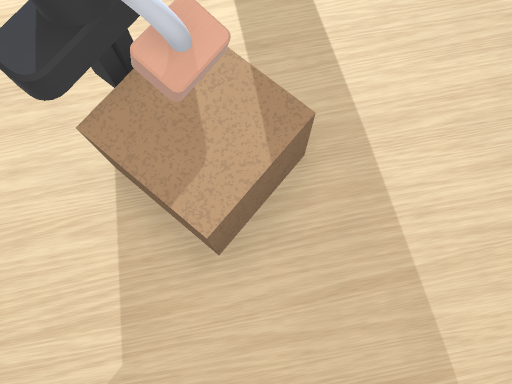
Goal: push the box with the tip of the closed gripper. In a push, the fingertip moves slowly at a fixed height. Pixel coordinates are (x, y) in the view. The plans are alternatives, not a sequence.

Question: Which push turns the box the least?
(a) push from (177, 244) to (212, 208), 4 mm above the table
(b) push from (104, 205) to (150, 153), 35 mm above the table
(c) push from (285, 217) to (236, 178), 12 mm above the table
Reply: (c)

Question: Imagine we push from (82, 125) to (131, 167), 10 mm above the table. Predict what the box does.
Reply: It slides, and turns counterclockwise by about 10° (seen from above).

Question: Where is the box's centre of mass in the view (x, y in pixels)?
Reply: (203, 143)

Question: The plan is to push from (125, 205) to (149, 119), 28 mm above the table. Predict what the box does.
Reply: It slides, and turns clockwise by about 35° (seen from above).

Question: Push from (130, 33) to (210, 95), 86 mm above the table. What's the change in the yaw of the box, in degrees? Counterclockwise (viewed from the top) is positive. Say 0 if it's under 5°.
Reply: -16

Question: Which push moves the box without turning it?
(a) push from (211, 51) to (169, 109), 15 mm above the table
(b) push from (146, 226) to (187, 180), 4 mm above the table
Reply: (b)

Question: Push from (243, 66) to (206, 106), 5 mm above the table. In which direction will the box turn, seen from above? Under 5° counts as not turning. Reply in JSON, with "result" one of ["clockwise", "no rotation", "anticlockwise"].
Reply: {"result": "anticlockwise"}

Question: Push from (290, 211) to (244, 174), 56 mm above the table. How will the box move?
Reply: It slides along with almost no turn.

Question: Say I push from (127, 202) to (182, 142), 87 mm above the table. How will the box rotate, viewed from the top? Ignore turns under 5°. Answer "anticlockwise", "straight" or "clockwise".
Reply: straight

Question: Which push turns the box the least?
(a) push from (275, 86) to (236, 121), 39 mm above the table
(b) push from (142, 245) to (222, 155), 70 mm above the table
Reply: (a)

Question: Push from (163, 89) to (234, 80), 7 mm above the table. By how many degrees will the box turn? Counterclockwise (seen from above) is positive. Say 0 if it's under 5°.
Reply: -28

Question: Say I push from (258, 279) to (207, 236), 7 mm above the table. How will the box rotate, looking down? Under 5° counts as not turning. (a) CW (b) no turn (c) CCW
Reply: a

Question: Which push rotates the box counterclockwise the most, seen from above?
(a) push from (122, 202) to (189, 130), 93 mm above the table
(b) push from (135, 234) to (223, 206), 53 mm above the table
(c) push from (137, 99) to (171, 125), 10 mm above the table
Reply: (b)
